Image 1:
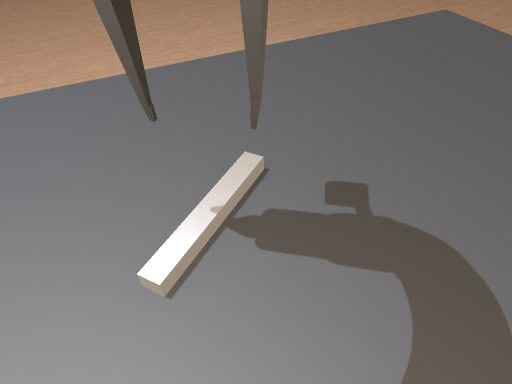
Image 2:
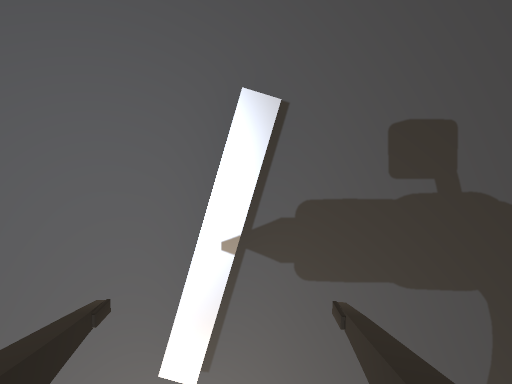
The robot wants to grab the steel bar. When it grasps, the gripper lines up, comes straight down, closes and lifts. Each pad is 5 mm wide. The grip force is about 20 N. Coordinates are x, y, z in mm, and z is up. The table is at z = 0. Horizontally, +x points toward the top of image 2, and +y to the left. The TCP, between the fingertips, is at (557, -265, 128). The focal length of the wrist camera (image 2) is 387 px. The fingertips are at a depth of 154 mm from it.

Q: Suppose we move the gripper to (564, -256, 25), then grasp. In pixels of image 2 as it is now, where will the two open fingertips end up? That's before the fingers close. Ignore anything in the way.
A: (152, 237) and (285, 238)

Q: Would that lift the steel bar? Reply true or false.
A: false

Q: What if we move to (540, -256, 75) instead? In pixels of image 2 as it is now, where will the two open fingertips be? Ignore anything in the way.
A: (130, 300) and (294, 302)

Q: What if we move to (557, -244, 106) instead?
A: (80, 287) and (275, 289)
